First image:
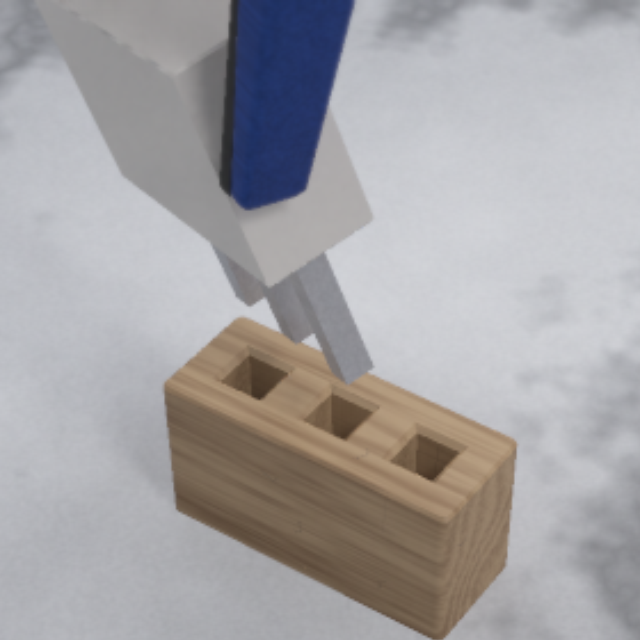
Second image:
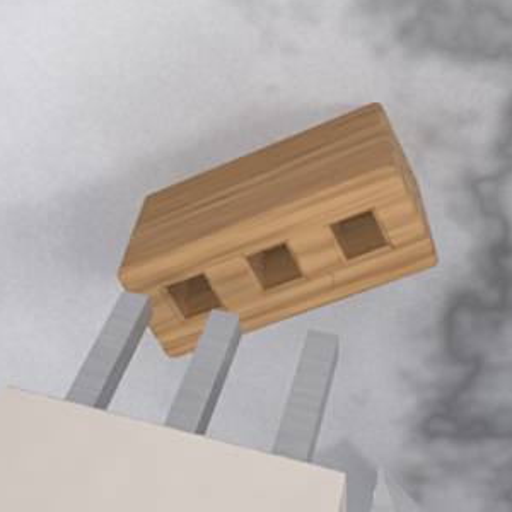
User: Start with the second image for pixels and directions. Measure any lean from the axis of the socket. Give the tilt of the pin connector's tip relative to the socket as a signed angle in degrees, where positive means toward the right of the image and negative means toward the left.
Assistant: +12°
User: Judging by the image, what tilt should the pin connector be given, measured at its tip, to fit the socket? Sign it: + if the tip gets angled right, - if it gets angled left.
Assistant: -12°
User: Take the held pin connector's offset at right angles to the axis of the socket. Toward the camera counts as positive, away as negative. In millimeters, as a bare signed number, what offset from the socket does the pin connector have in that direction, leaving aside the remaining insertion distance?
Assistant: -2.0
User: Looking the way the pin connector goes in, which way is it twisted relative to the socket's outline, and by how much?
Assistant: Clockwise, 24°
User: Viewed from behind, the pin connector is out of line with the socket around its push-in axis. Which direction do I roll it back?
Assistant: Counterclockwise
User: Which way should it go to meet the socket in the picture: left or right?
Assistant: Right
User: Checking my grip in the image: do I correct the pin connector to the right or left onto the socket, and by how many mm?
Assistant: Right, 5.2 mm
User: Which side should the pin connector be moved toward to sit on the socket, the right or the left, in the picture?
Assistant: right
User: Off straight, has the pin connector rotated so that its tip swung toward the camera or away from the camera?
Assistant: Toward the camera
